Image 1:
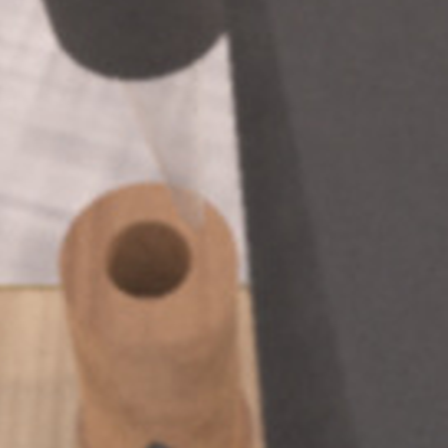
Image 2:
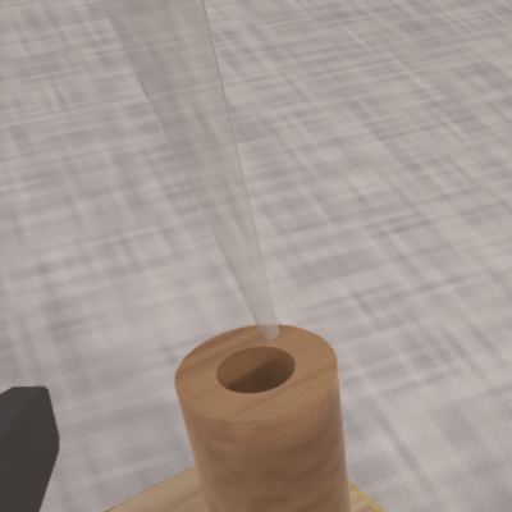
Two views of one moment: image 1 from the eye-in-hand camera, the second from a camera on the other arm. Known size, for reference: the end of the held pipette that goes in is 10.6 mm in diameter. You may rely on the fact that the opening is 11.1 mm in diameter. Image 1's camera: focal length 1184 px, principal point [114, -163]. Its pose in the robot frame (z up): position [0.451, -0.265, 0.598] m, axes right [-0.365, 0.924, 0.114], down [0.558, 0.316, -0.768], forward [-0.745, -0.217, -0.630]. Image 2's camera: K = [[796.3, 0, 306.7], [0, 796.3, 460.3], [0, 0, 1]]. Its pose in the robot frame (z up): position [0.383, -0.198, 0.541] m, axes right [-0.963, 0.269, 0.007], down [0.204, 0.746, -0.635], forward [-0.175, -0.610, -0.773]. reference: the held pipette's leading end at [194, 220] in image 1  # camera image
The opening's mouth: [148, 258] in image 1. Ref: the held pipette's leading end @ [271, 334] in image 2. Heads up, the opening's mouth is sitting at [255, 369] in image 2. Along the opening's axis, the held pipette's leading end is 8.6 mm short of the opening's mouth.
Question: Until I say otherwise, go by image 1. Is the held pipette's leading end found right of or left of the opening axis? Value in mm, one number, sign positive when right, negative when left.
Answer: +6.1
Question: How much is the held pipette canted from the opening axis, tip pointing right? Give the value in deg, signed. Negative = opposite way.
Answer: +5
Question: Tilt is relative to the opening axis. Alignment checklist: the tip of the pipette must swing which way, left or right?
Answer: left
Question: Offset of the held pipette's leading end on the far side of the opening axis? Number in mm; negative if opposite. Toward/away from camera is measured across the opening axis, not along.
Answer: -0.4
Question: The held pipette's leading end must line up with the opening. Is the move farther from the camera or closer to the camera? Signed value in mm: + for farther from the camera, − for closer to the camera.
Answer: +0.4
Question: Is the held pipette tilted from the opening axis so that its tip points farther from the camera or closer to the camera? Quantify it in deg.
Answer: farther, 8 deg
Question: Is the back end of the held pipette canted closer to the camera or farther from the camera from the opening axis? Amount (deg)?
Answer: closer, 8 deg
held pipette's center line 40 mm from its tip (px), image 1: [150, 39]
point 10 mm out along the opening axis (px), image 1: [143, 213]
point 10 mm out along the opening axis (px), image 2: [244, 306]
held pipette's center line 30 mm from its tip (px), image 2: [187, 96]
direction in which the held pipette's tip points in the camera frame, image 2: [0.26, 0.71, 0.65]
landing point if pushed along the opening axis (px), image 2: [279, 388]
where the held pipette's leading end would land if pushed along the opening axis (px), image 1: [196, 258]
